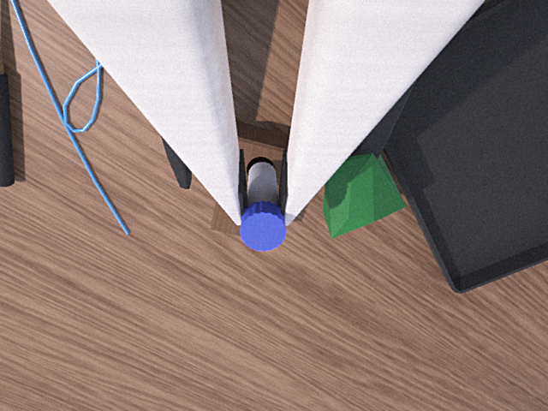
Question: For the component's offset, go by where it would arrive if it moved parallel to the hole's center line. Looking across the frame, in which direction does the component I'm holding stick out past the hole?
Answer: To the right.

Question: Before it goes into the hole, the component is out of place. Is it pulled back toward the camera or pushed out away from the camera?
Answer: Pushed out

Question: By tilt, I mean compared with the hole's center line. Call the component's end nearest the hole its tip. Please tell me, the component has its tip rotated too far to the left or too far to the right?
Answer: Too far to the left.

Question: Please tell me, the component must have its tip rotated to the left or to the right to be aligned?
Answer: To the right.

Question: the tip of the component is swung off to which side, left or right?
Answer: left
